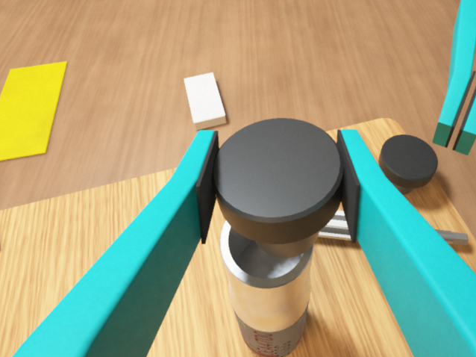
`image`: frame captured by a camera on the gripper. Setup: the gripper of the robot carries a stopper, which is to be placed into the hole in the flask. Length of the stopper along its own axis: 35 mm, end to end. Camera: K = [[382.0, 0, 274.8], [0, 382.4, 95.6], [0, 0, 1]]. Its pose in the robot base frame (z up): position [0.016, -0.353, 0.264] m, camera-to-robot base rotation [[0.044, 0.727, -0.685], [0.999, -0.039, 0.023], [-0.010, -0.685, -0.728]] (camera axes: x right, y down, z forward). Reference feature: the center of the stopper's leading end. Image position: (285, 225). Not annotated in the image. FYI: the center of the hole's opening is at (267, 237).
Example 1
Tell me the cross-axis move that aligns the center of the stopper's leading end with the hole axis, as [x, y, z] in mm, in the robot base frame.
[0.4, -6.9, 0.0]

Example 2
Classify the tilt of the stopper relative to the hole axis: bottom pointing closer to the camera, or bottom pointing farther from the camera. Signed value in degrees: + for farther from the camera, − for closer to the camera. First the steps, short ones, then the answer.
If it were straight, the stopper would be seen about 25° from end-on
It's seen about 32° from end-on
Its upper end leans 32 - 25 = 7° farther from the camera, so its bottom points closer to the camera
Answer: -7

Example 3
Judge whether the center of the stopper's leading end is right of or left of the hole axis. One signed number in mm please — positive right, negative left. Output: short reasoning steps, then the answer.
Bottom at (285, 225), hole at (267, 237)
Gap along the axis ≈ 8.6 mm
Pushed straight in, it lands at (285, 235)
Its miss has a component of 18.6 px right
Scale that way ≈ 2.7 px/mm
Offset = 18.6 / 2.7 = 6.9 mm
Answer: +6.9

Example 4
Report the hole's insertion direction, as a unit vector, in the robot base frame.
[0.00, 0.00, -1.00]

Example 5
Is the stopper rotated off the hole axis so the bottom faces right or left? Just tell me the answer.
Right

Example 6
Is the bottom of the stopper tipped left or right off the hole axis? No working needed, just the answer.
Right

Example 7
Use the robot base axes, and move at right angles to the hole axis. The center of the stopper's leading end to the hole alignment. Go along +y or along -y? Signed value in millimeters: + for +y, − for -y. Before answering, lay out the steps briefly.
Move right ≈ -6.9 mm, along [0.03, 1.00, 0.00]
Move farther from the camera ≈ -0.6 mm, along [-1.00, 0.03, 0.00]
y: -6.9 × 1.0 + -0.6 × 0.03 = -6.9 mm
Answer: -6.9

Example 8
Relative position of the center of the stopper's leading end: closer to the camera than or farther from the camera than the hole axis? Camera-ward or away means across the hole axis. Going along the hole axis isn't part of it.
Farther

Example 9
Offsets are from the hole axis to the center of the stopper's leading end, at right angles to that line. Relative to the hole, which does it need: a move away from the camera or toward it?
toward
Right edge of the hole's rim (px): (305, 236)
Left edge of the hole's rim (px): (228, 238)
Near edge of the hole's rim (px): (267, 278)
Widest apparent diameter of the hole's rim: 78 px
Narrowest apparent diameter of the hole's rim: 76 px
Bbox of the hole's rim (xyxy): [228, 201, 306, 278]
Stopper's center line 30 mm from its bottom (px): (277, 171)
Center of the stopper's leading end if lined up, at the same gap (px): (266, 227)
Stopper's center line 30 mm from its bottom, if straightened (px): (286, 181)
